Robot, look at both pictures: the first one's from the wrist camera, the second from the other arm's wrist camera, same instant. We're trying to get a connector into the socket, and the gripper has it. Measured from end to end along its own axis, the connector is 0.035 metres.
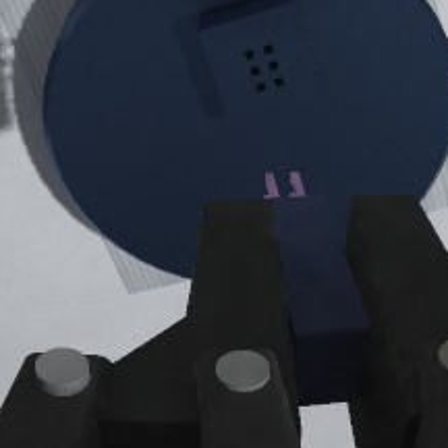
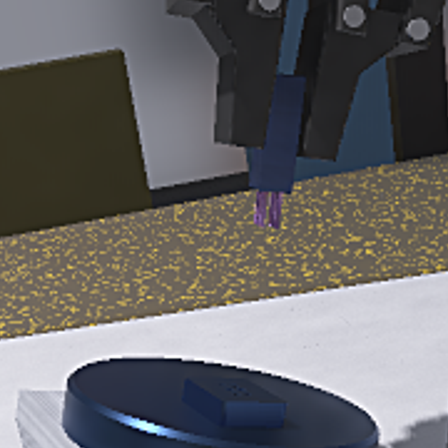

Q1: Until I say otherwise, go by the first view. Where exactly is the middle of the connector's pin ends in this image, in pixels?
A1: (280, 197)
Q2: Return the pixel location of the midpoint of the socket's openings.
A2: (264, 69)
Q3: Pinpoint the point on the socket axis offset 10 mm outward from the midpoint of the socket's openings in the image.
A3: (268, 94)
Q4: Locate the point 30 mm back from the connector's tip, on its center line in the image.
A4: (320, 340)
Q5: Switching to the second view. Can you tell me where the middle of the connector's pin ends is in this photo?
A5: (266, 225)
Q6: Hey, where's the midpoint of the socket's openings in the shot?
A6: (235, 389)
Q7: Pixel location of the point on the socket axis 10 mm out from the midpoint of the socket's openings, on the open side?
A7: (242, 350)
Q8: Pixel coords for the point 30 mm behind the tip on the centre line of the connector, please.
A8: (280, 97)
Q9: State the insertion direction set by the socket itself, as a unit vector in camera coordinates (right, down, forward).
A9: [-0.16, 0.97, 0.19]
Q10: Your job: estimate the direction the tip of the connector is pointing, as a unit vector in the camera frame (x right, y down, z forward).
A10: [-0.10, 0.97, 0.23]
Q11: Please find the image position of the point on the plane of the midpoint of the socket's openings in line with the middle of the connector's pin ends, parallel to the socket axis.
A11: (237, 389)
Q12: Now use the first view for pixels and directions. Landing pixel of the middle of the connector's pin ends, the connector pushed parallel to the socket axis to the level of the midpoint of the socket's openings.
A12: (260, 70)
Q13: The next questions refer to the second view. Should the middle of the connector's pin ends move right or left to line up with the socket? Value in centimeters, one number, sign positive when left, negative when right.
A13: 0.06
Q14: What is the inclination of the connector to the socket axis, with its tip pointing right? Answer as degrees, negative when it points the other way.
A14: 3
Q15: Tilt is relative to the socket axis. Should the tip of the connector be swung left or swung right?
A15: It should be swung left.
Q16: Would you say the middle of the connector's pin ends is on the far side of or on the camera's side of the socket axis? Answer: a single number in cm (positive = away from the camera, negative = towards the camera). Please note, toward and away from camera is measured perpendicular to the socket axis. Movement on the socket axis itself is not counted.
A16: 0.03
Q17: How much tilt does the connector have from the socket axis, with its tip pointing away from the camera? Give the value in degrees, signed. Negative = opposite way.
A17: 2
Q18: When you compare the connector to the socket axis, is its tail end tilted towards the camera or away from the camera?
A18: Towards
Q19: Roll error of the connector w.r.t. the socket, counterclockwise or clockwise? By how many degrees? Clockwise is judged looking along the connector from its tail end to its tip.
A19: Clockwise, 18°
